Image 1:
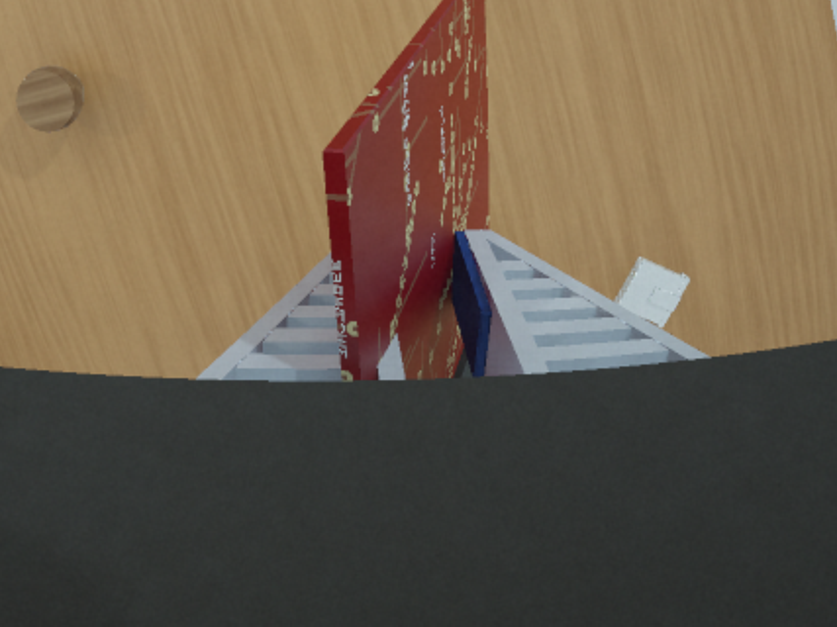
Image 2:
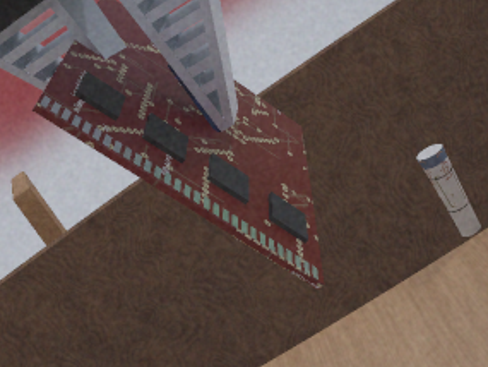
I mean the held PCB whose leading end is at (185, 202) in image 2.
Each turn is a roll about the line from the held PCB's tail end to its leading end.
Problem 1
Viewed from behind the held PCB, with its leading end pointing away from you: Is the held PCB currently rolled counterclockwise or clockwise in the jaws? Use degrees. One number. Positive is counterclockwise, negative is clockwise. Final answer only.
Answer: -20
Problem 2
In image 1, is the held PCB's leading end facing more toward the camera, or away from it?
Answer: away
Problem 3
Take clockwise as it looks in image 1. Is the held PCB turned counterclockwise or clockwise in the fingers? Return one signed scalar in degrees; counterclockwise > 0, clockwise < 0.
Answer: -20
